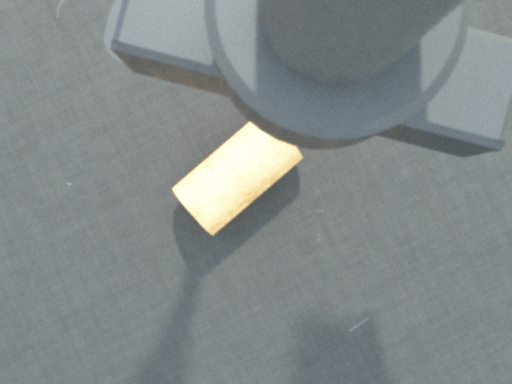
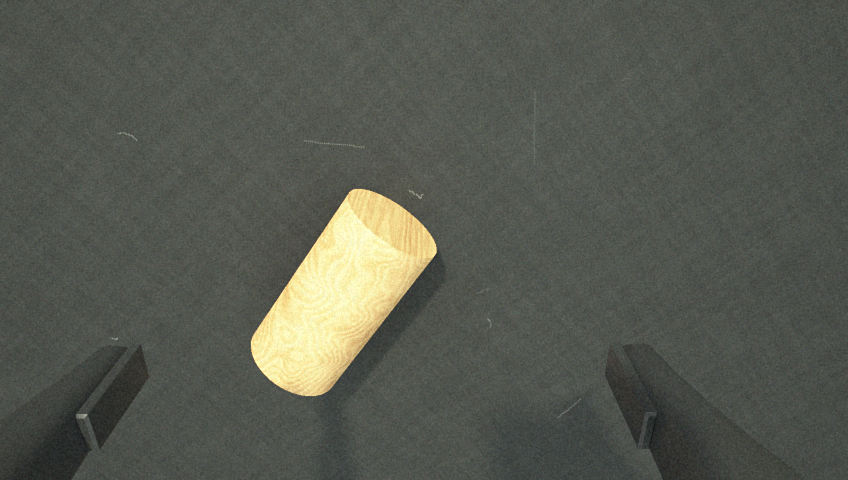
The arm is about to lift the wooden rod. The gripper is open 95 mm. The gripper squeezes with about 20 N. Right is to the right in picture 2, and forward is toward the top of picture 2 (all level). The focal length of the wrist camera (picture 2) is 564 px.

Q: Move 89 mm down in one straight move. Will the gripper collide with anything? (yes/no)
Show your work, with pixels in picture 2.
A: Path of the gripper's tip: (376, 358) to (395, 201)
Height above the table: 112 mm to 23 mm
Nothing is in the way.
Answer: no

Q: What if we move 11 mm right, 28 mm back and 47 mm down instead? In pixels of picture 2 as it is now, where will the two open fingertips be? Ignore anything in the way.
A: (270, 339) and (584, 338)

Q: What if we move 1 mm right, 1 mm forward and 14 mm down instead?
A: (178, 317) and (595, 316)

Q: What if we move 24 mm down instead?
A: (189, 299) and (577, 297)

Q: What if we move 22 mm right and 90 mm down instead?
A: (323, 200) and (595, 199)

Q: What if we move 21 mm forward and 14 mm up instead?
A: (82, 313) and (648, 311)
